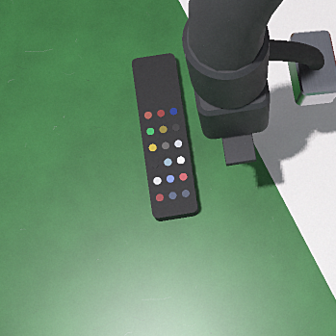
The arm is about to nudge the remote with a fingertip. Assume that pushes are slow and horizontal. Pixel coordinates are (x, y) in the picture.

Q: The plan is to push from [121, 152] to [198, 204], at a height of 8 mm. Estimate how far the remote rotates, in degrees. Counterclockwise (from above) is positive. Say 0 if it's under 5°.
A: 25
